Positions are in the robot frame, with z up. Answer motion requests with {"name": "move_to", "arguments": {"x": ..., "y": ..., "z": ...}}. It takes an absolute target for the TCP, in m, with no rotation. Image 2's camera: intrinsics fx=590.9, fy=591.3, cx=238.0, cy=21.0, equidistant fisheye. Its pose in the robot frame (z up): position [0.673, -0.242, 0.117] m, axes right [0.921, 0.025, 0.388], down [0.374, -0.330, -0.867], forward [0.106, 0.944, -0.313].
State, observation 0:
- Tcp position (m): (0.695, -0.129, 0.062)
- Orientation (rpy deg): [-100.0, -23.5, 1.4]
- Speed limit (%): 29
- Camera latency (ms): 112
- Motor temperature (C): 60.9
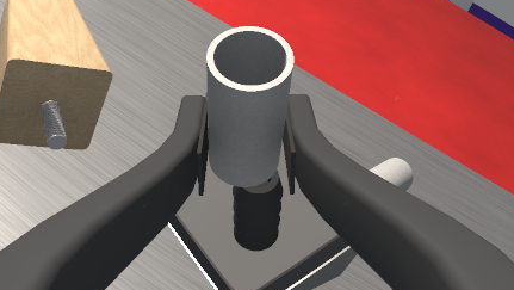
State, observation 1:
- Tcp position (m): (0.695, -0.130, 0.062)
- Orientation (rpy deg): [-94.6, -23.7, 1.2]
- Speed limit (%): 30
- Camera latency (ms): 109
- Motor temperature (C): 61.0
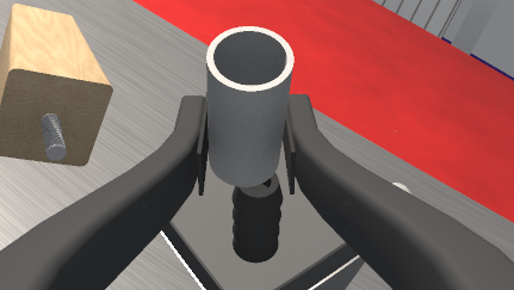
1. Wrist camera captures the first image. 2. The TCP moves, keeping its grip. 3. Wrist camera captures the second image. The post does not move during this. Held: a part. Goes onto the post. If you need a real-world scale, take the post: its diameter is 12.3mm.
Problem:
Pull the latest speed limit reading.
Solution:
30%

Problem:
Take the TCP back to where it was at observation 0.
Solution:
{"name": "move_to", "arguments": {"x": 0.695, "y": -0.129, "z": 0.062}}
